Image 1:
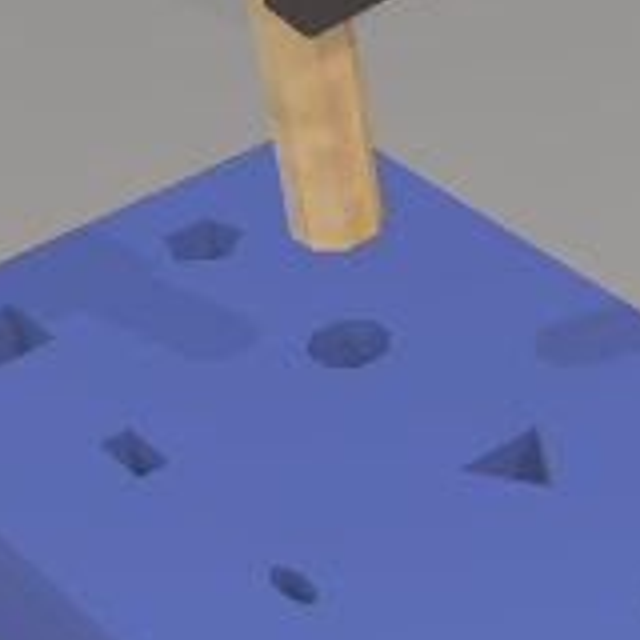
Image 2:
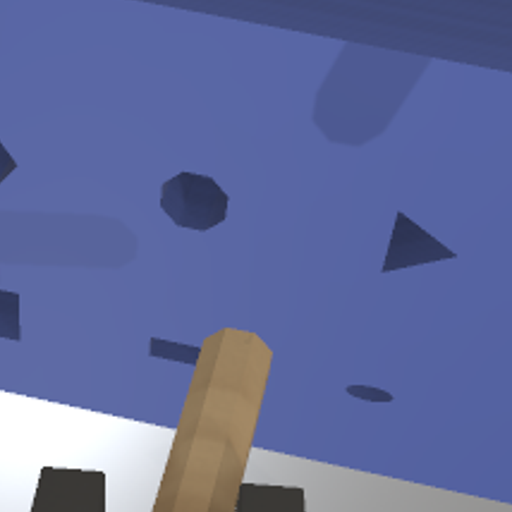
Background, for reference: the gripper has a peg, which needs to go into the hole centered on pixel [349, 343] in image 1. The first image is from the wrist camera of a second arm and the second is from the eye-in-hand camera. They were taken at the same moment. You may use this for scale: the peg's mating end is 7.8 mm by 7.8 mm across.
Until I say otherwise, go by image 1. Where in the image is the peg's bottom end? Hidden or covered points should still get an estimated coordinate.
[337, 226]
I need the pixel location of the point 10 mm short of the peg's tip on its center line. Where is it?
[319, 123]
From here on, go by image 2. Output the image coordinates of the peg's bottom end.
[237, 354]
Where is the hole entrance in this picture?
[193, 201]
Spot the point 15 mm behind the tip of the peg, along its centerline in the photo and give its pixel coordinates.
[210, 451]
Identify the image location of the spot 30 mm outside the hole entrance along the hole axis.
[134, 372]
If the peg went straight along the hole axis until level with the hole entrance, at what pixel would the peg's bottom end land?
[266, 248]
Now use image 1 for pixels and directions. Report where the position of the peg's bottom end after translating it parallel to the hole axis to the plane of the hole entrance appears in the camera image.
[367, 404]
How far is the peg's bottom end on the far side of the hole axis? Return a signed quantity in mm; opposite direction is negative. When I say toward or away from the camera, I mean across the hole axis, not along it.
-10.6
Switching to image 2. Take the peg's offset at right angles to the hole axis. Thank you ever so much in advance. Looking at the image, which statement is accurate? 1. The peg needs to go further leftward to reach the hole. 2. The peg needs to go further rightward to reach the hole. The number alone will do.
1
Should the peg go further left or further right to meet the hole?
left
